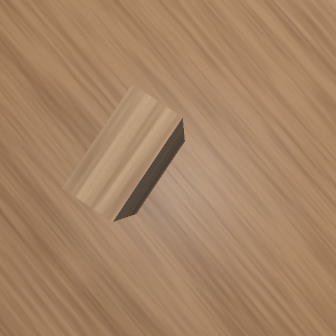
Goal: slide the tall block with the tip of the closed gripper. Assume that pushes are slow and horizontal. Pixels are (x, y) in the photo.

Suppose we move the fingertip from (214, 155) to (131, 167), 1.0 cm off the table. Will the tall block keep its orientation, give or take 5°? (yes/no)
no
